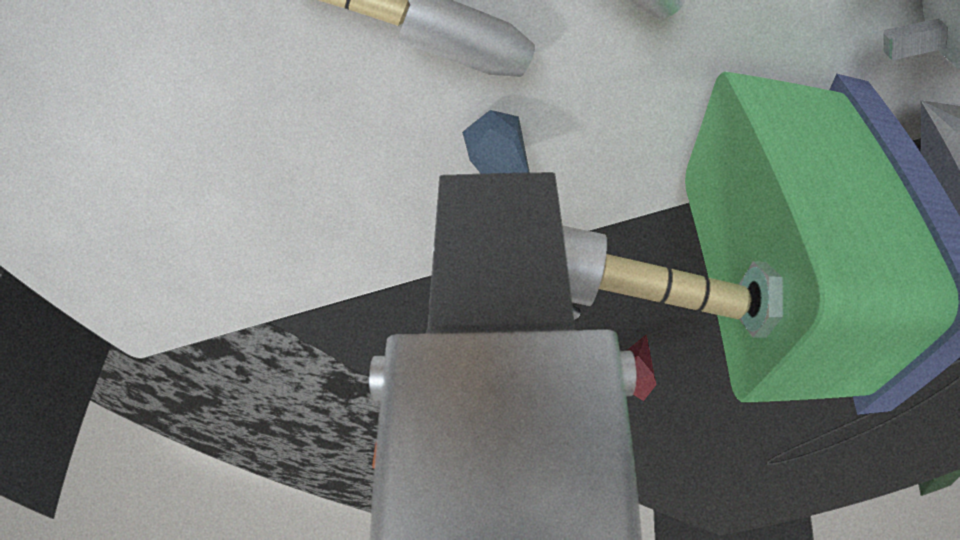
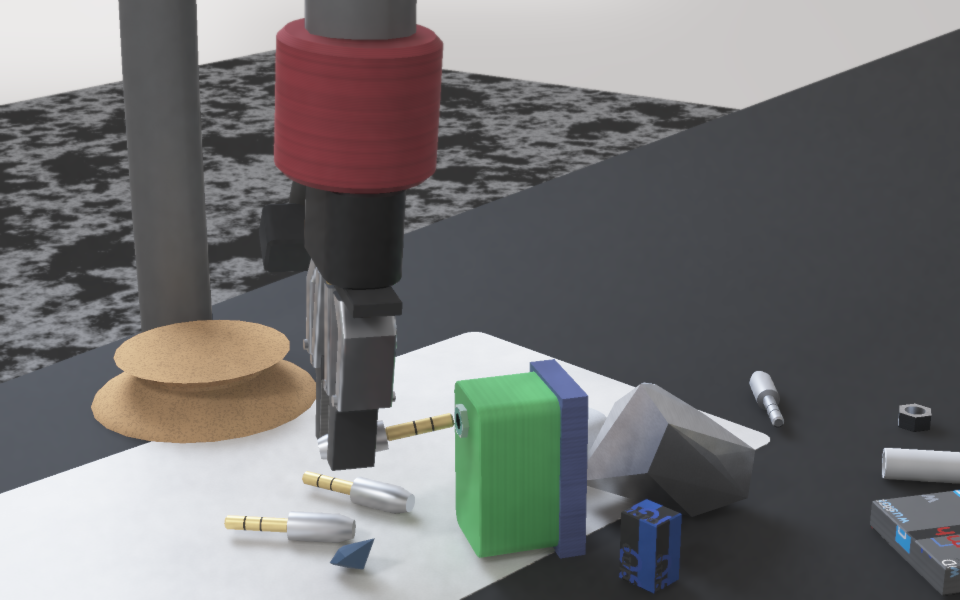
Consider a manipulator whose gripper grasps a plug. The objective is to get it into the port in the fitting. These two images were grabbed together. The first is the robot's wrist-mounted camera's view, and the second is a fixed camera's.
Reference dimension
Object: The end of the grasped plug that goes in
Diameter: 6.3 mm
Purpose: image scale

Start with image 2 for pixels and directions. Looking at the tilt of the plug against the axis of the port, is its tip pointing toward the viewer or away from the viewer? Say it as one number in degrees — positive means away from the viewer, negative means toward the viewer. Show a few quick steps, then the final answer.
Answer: If it were straight, the plug would be seen about 76° from end-on
It's seen about 84° from end-on
Its rear end leans 84 - 76 = 8° away from the viewer, so its tip points toward the viewer
So: -8
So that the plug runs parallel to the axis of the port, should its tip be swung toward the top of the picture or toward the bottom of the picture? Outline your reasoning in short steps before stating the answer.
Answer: Tip at (453, 419)
50 mm back along its center line: (339, 444)
If it were straight, that would be at (339, 433)
The difference has a component of 11.1 px toward the bottom of the picture
At about 2.35 px/mm, that's 11.1 / 2.35 = 4.7 mm
Its rear end leans asin(4.7 / 50) = 5° that way, so its tip points toward the top of the picture
So: down
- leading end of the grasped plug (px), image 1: (744, 303)
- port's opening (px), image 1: (753, 299)
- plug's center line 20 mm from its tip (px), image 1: (649, 281)
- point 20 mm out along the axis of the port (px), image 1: (657, 296)
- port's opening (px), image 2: (458, 421)
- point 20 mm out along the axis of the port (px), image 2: (413, 426)
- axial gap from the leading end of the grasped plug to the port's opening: 2.2 mm
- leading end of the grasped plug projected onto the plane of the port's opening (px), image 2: (458, 418)
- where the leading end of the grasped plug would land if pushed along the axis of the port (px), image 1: (754, 303)
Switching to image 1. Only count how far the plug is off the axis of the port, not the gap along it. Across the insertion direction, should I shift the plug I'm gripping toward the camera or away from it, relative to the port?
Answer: I should shift it away from the camera.
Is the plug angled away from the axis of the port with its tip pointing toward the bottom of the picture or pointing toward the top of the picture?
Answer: down
